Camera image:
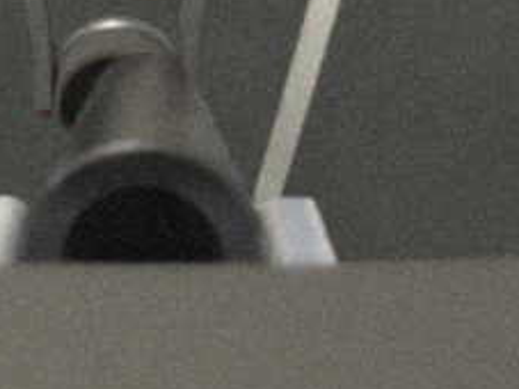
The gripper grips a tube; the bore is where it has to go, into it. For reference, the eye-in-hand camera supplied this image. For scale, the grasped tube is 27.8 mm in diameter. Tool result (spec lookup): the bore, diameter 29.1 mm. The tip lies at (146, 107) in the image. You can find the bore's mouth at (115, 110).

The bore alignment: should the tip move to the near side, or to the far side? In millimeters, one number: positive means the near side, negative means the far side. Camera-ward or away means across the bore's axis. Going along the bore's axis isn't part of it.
-3
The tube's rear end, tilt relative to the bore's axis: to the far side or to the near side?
near side
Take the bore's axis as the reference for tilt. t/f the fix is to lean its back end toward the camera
false
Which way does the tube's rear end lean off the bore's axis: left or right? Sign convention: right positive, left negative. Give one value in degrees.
-1
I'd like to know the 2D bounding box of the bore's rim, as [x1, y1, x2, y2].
[59, 57, 171, 161]
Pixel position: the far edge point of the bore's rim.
(114, 161)
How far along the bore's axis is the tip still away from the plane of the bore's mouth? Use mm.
4 mm
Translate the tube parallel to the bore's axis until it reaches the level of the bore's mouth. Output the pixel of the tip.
(146, 101)
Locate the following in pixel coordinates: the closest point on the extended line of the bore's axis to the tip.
(115, 116)
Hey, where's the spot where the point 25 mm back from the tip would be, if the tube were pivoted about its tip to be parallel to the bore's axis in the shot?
(146, 150)
